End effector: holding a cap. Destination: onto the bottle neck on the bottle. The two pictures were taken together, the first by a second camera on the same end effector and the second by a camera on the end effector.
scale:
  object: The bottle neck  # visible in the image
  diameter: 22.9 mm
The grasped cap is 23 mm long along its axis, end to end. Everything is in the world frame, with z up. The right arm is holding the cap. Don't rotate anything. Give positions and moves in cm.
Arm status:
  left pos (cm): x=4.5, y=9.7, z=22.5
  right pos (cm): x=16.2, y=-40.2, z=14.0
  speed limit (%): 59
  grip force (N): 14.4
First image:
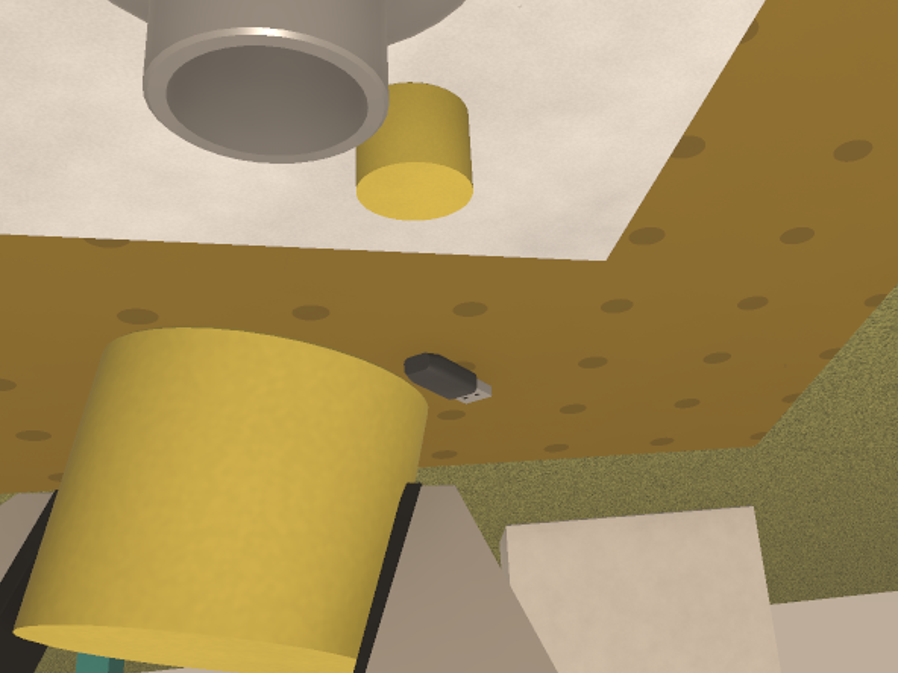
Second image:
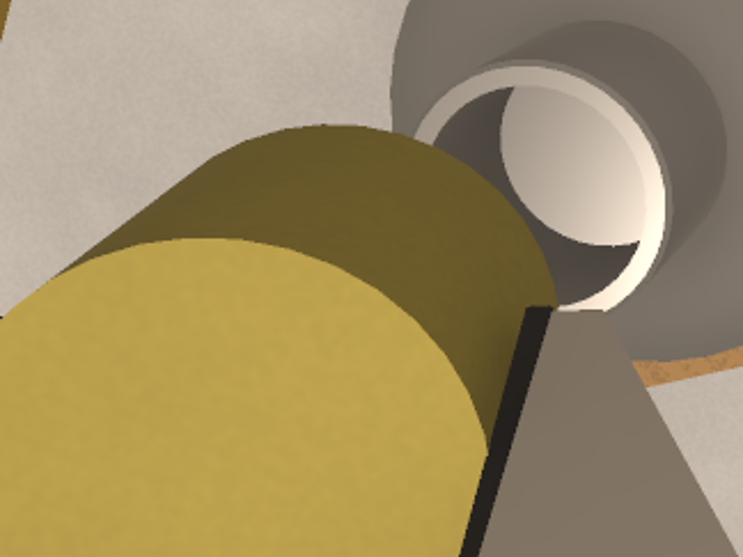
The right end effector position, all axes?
x=16.2, y=-40.2, z=14.0
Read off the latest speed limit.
59%
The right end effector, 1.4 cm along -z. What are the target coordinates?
x=16.2, y=-40.2, z=12.6
